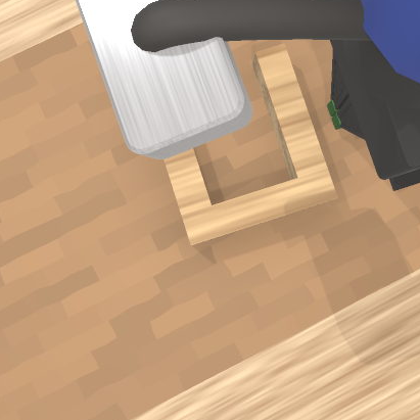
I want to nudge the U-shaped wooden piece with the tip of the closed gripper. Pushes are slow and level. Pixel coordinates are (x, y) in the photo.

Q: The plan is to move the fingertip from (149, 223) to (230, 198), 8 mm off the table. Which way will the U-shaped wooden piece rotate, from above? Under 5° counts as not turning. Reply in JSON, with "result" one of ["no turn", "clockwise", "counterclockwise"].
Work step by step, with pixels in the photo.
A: In the photo, it goes mostly right.
The center of mass is at (241, 159).
The push's line passes below the center of mass.
Pushing right, below the center of mass, turns it counterclockwise.
Answer: {"result": "counterclockwise"}
